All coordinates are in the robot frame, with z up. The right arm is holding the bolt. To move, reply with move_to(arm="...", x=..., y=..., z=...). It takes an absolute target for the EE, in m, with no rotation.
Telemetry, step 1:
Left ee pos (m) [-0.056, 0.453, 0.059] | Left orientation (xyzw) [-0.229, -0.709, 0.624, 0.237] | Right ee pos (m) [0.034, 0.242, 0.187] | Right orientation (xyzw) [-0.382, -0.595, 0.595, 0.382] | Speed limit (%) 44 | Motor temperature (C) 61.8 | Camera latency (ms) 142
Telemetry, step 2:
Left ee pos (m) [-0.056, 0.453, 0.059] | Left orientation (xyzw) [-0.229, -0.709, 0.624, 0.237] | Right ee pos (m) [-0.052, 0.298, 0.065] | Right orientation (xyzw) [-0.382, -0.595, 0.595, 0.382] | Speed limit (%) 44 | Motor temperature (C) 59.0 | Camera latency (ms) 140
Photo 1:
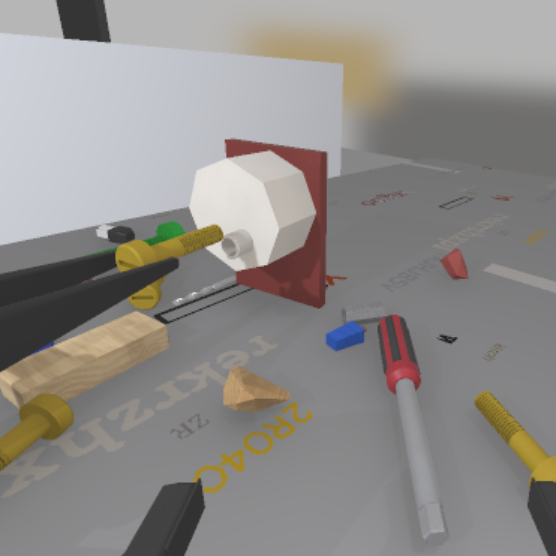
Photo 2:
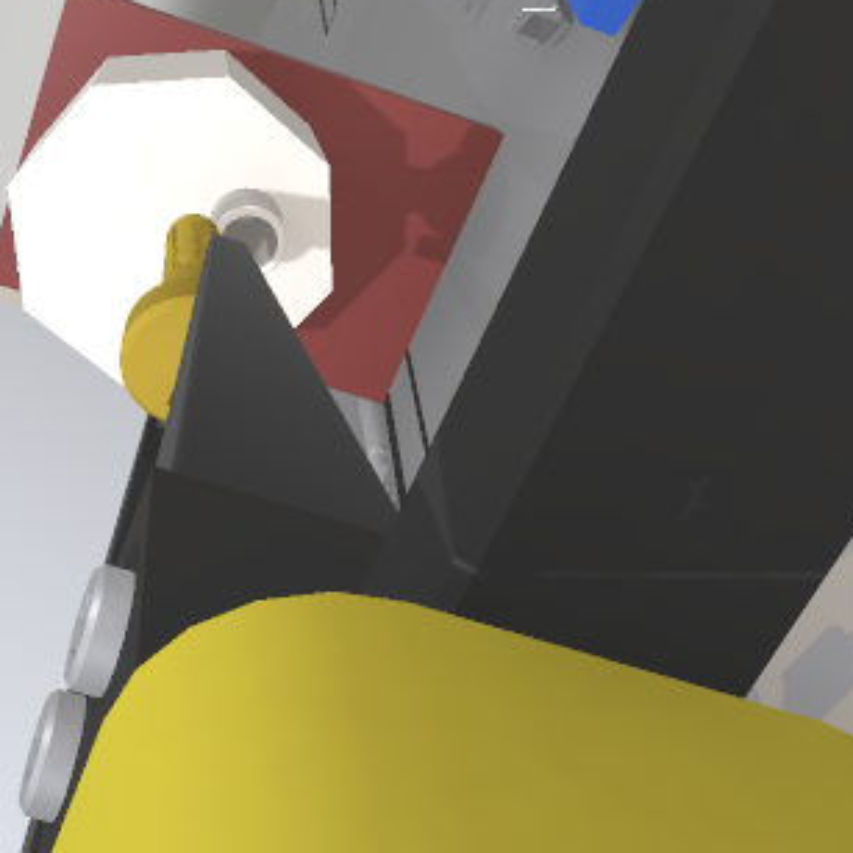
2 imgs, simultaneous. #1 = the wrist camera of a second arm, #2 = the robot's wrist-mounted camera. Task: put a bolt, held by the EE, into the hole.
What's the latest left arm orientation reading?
[-0.229, -0.709, 0.624, 0.237]
